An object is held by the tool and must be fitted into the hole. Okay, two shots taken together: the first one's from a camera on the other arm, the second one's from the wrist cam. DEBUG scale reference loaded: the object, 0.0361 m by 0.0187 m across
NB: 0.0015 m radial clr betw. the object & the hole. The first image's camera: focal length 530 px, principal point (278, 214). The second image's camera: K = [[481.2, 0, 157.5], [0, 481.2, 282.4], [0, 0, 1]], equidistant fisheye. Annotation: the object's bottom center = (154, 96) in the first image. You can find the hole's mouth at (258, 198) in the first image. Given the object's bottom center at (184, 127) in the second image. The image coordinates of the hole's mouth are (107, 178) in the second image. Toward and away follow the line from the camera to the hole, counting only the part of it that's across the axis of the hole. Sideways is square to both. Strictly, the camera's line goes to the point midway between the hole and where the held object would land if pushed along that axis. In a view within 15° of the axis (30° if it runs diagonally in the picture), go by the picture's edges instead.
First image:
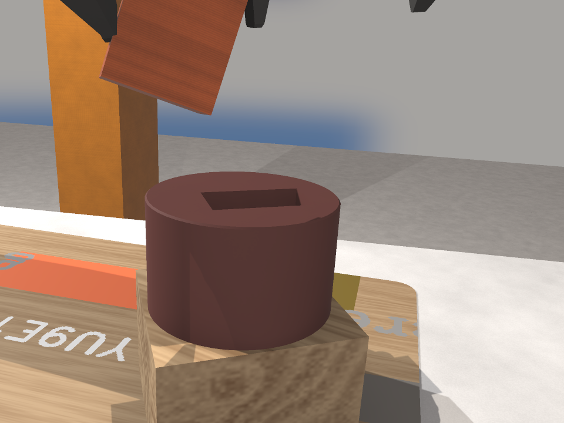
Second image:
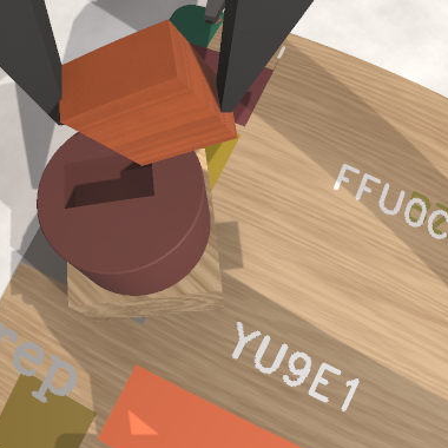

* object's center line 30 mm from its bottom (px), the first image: (181, 8)
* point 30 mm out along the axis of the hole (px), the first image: (261, 117)
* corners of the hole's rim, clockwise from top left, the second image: (64, 164), (150, 149), (154, 195), (64, 208)
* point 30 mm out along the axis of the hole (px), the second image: (87, 145)
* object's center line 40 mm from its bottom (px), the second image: (124, 80)
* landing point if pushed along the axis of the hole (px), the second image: (194, 172)
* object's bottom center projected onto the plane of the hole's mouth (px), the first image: (156, 200)
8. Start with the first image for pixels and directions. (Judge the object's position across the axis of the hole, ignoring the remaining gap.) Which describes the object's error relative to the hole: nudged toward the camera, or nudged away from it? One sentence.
It's nudged toward the camera.
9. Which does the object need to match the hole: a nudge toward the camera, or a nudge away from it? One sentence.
It needs a nudge away from the camera.
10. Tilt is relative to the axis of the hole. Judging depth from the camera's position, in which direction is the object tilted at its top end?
Away from the camera's position
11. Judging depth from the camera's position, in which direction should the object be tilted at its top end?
Toward the camera's position
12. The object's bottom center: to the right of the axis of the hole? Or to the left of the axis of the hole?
left
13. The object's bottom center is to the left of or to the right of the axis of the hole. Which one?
left
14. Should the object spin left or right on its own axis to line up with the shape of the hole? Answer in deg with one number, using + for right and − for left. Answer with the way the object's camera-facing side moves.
-0.2
